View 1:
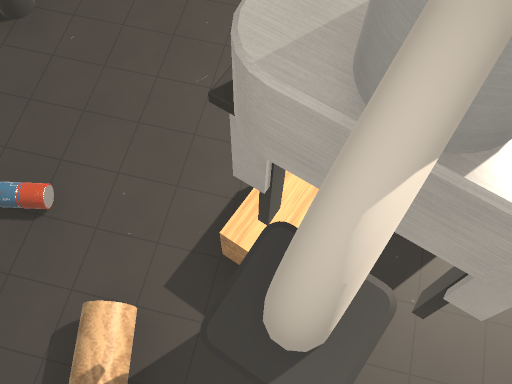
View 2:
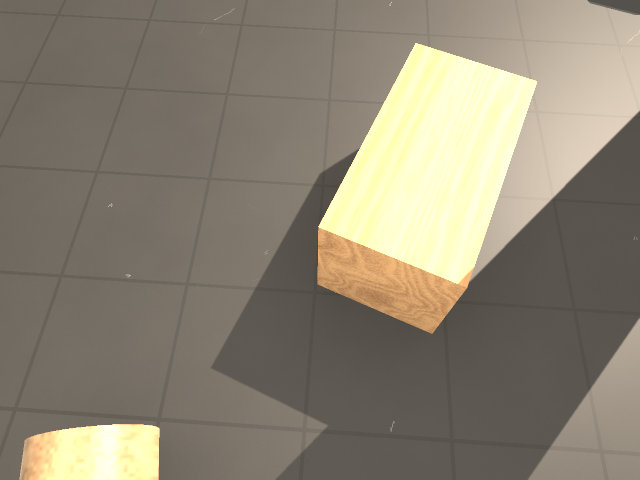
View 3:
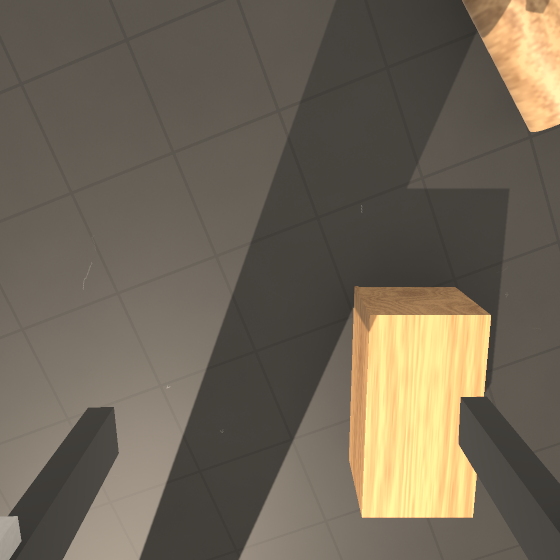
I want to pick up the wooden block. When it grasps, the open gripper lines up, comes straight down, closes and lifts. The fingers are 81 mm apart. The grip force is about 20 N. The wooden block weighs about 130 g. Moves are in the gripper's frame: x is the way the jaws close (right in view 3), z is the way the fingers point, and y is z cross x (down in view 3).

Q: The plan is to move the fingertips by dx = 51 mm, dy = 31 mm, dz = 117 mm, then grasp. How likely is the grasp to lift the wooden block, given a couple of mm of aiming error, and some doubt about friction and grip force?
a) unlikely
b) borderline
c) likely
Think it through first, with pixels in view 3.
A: Open fingertips: (309, 361) and (488, 356)
Their height above the table: 28 mm
Way in: clear.
The fingers overlap it by 20 mm from their tips.
Width at the pads: 49 mm
Once gripped, the pads press on it head-on.
Weight: about 130 g
Center of mass: (410, 396), 20 mm horizontally from the middle of where it's gripped
The pads can hold that.
Answer: c

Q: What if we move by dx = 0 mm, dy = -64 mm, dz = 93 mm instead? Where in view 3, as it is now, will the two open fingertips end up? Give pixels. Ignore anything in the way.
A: (170, 151) and (388, 144)
